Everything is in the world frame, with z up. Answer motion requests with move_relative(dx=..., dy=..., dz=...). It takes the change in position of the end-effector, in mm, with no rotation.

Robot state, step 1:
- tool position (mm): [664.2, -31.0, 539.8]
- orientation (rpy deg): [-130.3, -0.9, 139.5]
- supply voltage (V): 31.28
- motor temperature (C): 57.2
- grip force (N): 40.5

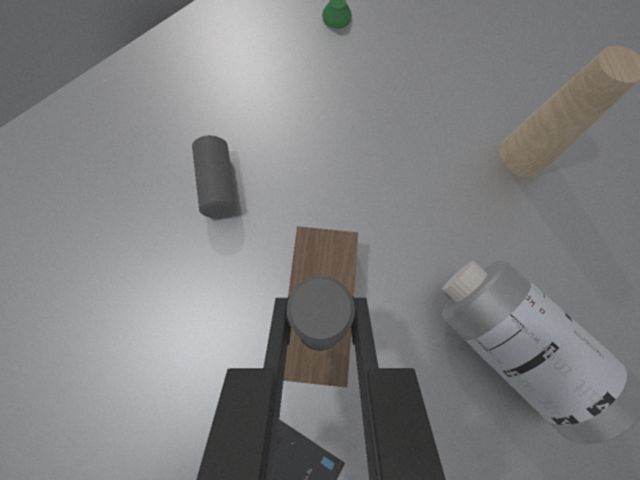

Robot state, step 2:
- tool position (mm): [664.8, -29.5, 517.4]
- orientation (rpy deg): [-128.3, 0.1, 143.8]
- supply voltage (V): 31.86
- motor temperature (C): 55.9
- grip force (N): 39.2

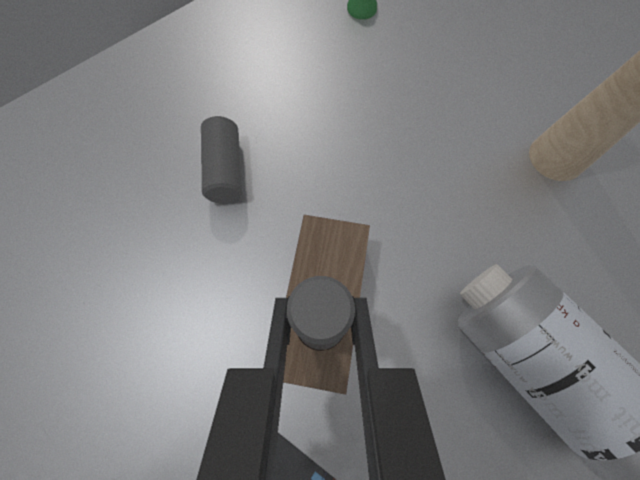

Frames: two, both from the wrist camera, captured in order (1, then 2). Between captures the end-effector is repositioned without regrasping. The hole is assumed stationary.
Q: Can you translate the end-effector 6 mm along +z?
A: move_relative(dx=0.0, dy=0.0, dz=6.0)
